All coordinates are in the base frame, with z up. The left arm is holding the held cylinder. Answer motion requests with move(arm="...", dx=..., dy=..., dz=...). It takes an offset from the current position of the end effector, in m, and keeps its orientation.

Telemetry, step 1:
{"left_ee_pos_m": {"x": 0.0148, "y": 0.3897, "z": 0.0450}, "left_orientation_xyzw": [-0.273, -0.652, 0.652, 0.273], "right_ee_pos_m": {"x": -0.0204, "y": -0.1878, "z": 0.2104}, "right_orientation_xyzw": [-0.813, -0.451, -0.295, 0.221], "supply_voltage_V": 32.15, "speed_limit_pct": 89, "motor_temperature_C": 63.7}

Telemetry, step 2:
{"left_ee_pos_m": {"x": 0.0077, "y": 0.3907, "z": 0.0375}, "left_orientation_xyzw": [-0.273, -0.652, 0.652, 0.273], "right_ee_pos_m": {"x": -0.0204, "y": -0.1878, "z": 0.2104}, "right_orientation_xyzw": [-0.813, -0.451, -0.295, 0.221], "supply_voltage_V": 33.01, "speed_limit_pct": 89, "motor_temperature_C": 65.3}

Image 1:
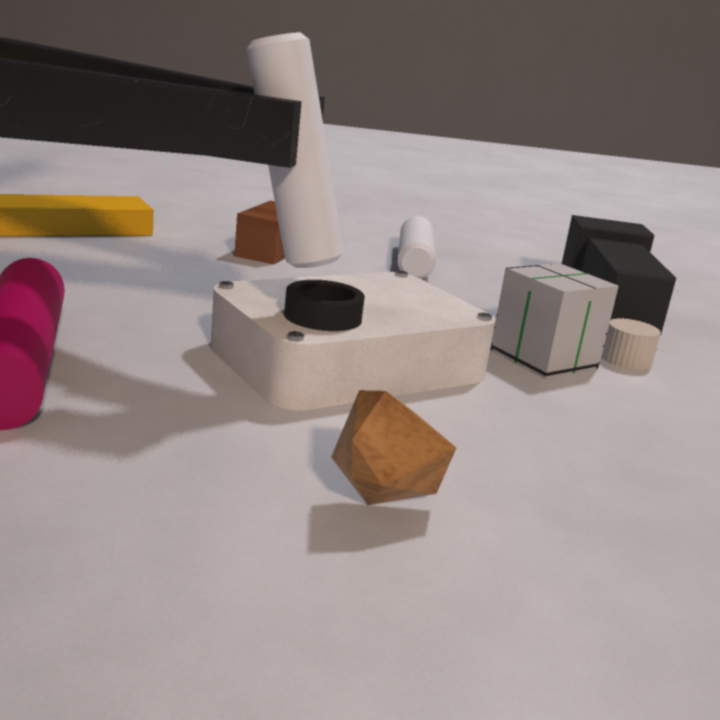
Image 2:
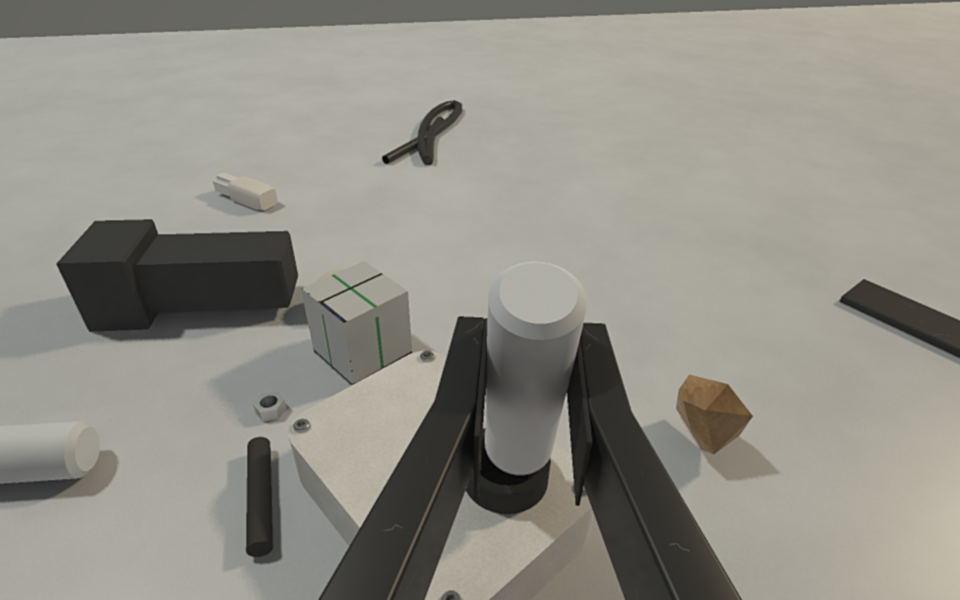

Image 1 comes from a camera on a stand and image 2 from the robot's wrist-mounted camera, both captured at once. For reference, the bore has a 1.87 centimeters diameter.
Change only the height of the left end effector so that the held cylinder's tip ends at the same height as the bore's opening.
move(arm="left", dx=0.0000, dy=0.0000, dz=-0.0095)

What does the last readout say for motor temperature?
65.3 C
